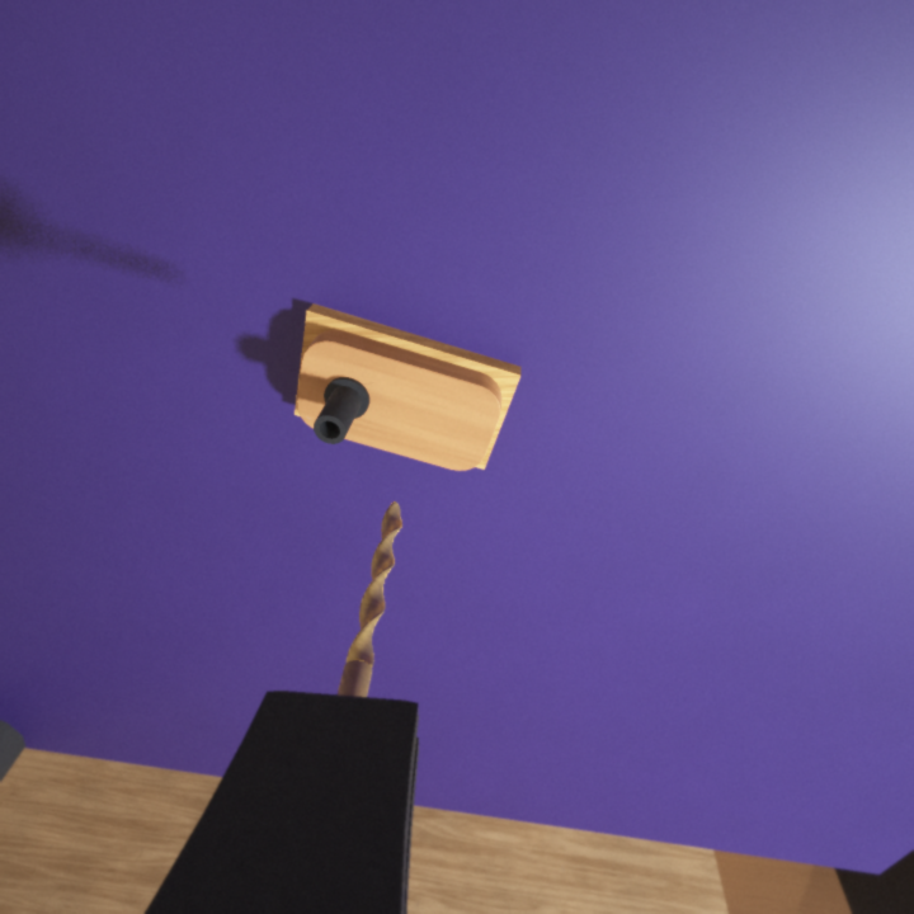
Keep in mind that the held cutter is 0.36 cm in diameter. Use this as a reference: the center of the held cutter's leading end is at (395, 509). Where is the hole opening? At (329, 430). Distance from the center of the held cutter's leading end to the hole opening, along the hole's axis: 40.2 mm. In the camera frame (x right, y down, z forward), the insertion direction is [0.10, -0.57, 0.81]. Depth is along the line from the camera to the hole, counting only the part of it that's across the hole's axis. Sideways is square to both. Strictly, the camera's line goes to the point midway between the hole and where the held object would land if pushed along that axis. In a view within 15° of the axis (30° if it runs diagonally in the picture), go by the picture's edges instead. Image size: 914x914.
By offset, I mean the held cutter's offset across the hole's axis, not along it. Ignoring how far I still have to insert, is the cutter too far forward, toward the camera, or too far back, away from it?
It's too far forward.
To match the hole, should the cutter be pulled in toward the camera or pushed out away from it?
Pushed out
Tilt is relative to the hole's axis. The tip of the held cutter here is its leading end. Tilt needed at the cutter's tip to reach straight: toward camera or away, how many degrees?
Toward, 2°
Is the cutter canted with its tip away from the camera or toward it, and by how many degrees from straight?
Tip away from the camera, 2°
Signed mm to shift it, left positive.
18.7 mm
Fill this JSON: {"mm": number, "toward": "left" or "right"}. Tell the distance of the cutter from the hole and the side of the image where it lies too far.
{"mm": 18.7, "toward": "right"}
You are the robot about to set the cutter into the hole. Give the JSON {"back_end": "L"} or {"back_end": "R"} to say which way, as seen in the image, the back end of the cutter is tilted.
{"back_end": "R"}
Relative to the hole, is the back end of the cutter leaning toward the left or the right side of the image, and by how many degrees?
Toward the right side, 2 degrees
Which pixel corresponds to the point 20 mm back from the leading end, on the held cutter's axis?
(375, 596)
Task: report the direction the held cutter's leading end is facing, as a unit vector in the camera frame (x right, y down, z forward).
[0.06, -0.55, 0.83]
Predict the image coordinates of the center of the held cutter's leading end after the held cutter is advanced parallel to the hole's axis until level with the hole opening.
(428, 398)
